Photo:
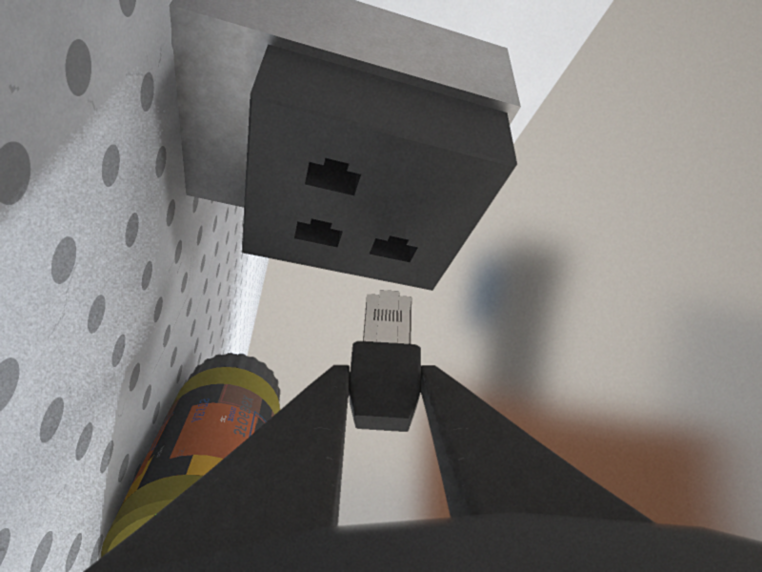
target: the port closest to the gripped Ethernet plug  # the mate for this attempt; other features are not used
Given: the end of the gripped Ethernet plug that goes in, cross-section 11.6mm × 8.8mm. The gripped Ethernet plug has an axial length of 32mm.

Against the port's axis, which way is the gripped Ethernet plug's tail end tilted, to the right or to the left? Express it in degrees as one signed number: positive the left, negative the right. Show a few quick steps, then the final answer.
Tip at (388, 301)
30 mm back along its center line: (382, 413)
If it were straight, that would be at (384, 413)
The difference has a component of 1.6 px to the left
At about 4.44 px/mm, that's 1.6 / 4.44 = 0.4 mm
Its tail end leans asin(0.4 / 30) = 1° that way, so its tip points to the right
=> 1

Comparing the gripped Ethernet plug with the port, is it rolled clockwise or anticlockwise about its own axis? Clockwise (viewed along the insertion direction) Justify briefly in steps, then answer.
Across its tip, its midline runs from (366, 300) to (410, 302)
Matched to the port, that would run from (367, 297) to (409, 305)
So it's rolled about 14° anticlockwise
=> Anticlockwise

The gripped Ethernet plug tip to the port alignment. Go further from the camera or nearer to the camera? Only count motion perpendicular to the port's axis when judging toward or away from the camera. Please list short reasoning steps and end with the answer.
Tip at (388, 301), port at (393, 250)
Gap along the axis ≈ 15.1 mm
Pushed straight in, it lands at (390, 256)
Its miss has a component of 6.1 px further from the camera
Scale that way ≈ 2.27 px/mm
Offset = 6.1 / 2.27 = 2.7 mm
=> Nearer

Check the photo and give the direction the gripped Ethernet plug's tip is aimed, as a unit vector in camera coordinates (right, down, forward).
[0.06, -0.82, 0.57]

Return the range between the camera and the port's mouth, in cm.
12.8 cm
